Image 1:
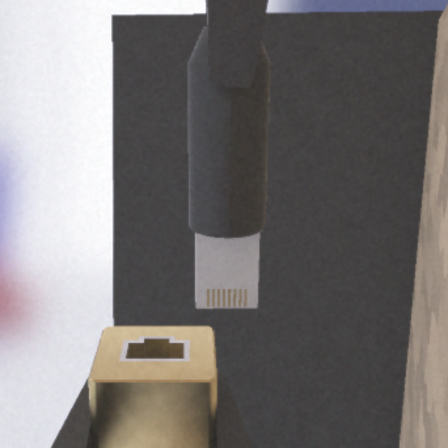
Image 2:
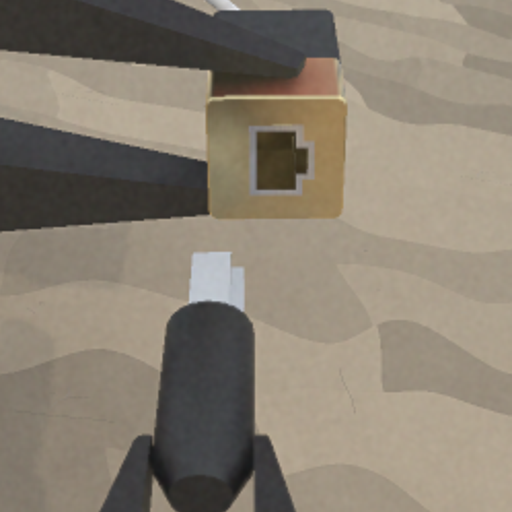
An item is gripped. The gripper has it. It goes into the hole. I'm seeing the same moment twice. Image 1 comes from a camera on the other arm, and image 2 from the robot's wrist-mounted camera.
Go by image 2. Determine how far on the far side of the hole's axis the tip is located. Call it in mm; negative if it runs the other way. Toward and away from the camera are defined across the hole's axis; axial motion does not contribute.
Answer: 14.7
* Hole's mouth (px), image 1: (155, 350)
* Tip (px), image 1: (225, 301)
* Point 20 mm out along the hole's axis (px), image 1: (153, 263)
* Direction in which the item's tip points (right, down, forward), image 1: [0.00, 0.95, 0.30]
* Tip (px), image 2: (213, 278)
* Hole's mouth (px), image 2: (276, 161)
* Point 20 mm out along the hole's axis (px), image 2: (277, 221)
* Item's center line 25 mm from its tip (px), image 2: (207, 373)
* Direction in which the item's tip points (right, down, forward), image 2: [0.00, -0.55, 0.83]
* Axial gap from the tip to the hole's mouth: 16.3 mm
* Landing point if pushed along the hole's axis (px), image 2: (216, 227)
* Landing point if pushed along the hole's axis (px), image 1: (224, 377)
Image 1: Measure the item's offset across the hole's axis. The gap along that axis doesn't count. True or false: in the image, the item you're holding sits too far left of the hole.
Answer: False
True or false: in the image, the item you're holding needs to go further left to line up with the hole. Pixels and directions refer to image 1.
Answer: True
